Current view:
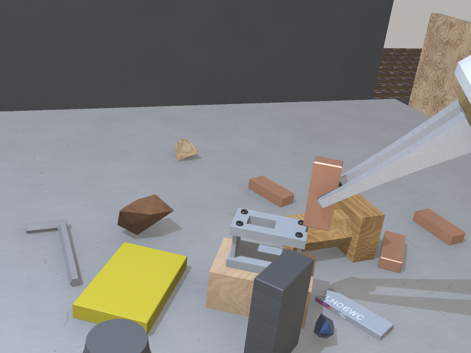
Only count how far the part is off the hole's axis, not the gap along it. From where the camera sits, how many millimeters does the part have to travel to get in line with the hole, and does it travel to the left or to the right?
38.7 mm, to the left
